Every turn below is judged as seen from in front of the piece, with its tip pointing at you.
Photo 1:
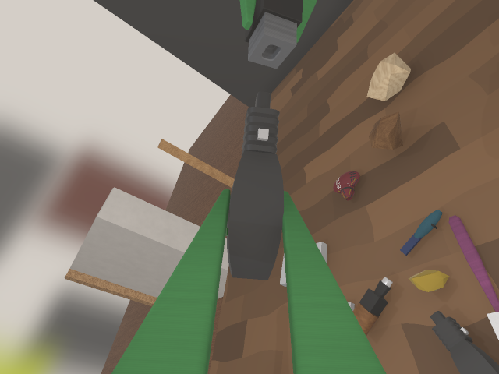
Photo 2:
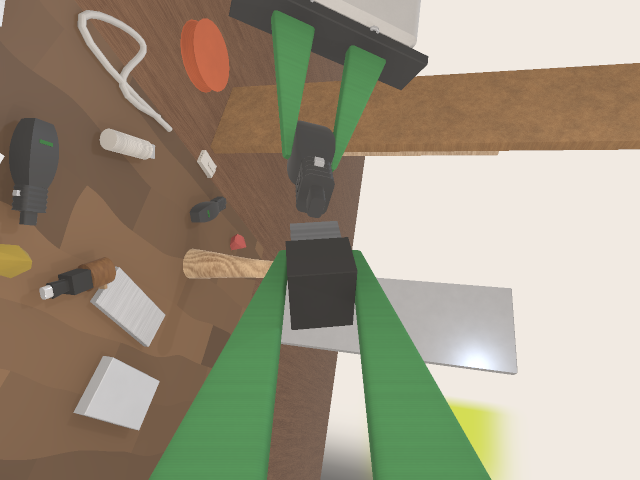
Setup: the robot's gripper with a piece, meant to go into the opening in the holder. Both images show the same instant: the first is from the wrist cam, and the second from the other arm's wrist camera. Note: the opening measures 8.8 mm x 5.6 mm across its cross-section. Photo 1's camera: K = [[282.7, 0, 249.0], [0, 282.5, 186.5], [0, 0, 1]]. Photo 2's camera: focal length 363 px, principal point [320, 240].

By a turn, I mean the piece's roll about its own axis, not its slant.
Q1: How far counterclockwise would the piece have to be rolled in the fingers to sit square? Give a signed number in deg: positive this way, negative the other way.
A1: -8

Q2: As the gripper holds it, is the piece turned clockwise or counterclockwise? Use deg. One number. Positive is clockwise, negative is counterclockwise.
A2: -8
